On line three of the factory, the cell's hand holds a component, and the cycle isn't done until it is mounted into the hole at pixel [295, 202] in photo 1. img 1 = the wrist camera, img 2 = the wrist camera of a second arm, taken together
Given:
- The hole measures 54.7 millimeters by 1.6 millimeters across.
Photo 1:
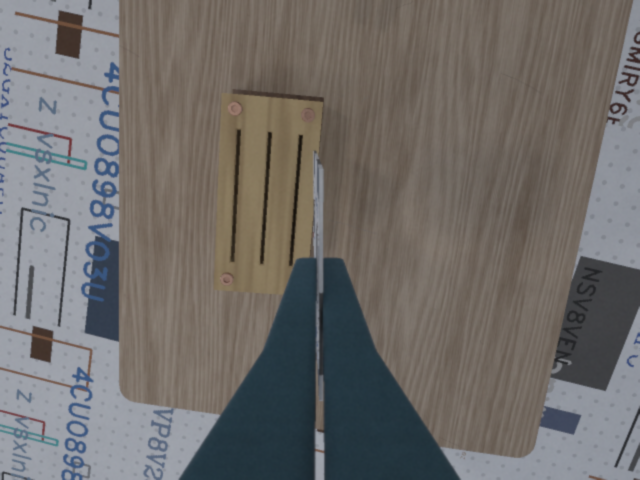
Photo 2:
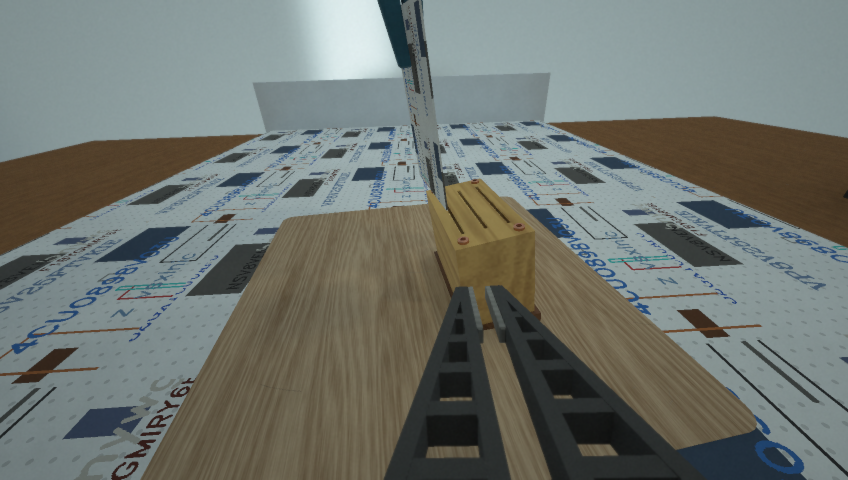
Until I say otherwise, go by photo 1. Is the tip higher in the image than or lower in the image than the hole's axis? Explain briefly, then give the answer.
Tip at (314, 221), hole at (295, 202)
Gap along the axis ≈ 13.4 mm
Pushed straight in, it lands at (313, 214)
Its miss has a component of 11.5 px down in the image
Scale that way ≈ 2.4 px/mm
Offset = 11.5 / 2.4 = 4.8 mm
=> Lower

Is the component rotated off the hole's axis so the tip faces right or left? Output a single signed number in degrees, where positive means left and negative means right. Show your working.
Tip at (314, 221)
50 mm back along its center line: (317, 252)
If it were straight, that would be at (319, 259)
The difference has a component of 1.9 px left
At about 3.43 px/mm, that's 1.9 / 3.43 = 0.6 mm
Its tail end leans asin(0.6 / 50) = 1° that way, so its tip points right
=> -1

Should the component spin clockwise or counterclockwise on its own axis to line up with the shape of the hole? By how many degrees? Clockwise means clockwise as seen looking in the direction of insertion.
5° clockwise

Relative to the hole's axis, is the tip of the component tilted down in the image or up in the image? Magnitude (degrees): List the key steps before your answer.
Tip at (314, 221)
50 mm back along its center line: (317, 252)
If it were straight, that would be at (319, 259)
The difference has a component of 7.0 px up in the image
At about 3.29 px/mm, that's 7.0 / 3.29 = 2.1 mm
Its tail end leans asin(2.1 / 50) = 2° that way, so its tip points down in the image
=> 2° down
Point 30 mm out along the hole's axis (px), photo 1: (294, 218)
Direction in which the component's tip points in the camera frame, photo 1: [-0.03, -0.20, 0.98]
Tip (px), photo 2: (432, 190)
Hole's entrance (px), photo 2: (450, 211)
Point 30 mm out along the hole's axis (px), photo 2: (442, 161)
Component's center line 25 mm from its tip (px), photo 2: (425, 147)
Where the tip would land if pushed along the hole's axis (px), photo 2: (435, 211)

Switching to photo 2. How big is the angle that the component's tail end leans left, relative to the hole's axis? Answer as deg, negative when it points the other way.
-1

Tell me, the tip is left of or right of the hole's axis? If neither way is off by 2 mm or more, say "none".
Left

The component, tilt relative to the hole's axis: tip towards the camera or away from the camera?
Away

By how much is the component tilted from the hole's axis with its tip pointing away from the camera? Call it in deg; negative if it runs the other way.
+2
